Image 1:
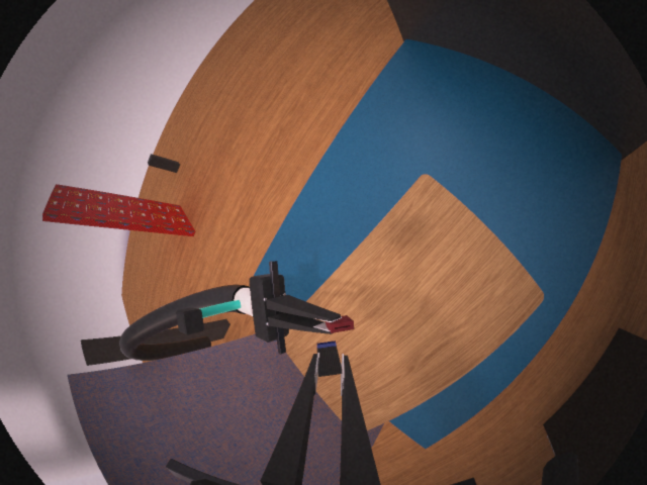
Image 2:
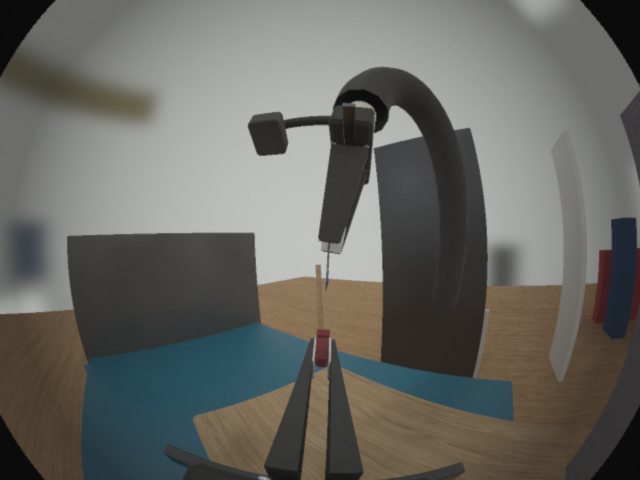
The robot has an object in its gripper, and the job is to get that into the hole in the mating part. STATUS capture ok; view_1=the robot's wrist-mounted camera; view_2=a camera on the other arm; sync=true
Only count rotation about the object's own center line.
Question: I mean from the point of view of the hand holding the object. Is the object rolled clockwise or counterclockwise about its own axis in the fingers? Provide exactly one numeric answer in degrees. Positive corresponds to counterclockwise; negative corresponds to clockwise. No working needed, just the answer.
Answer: 10
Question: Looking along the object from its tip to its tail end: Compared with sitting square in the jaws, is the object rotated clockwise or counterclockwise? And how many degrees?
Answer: 10° clockwise
